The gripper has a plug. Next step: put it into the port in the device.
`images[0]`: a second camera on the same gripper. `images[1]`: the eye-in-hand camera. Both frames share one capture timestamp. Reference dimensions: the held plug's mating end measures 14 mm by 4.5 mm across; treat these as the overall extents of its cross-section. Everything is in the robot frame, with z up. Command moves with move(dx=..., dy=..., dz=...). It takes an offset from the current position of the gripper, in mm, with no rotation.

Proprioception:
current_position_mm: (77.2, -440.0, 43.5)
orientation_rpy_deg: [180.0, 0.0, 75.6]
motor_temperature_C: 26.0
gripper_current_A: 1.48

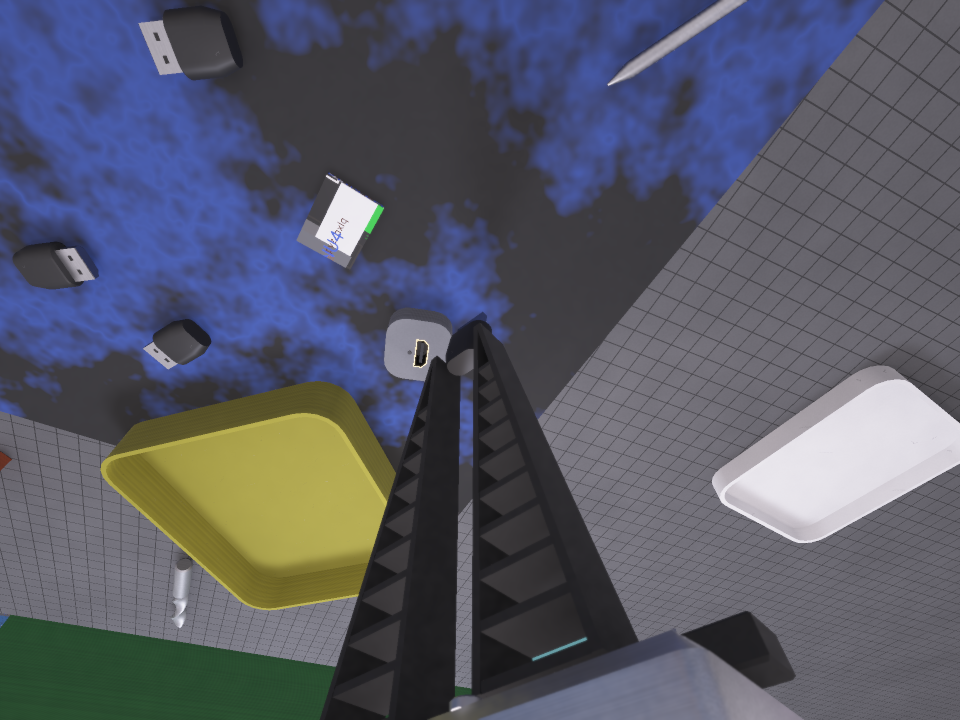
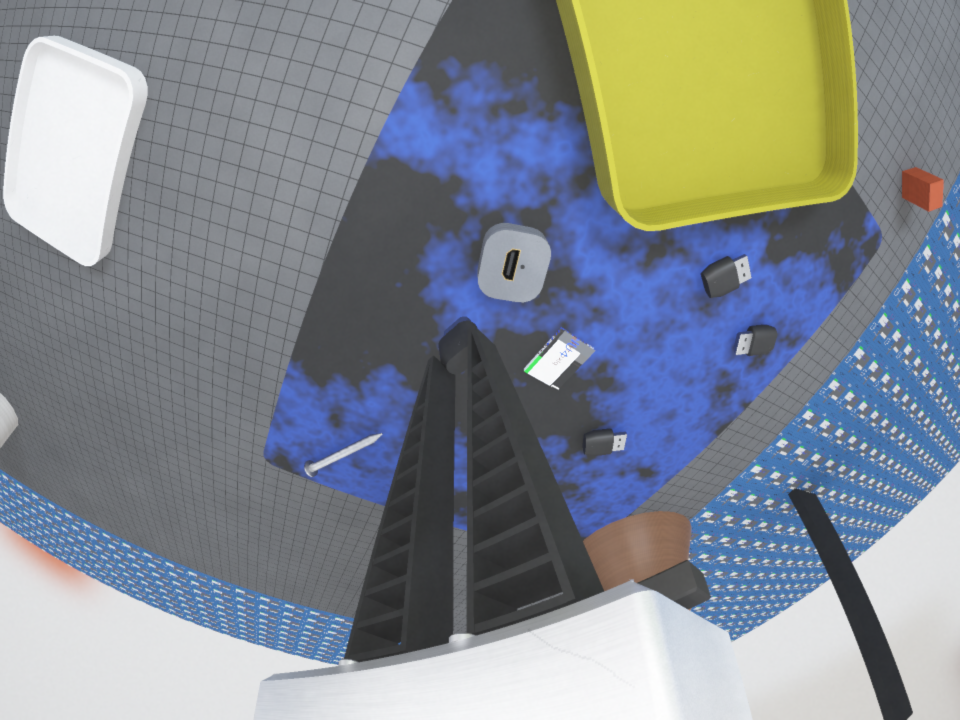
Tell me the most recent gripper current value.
1.48 A
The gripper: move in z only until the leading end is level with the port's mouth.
move(dx=0.0, dy=0.0, dz=-13.1)
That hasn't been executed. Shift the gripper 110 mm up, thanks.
move(dx=0.0, dy=0.0, dz=110.0)
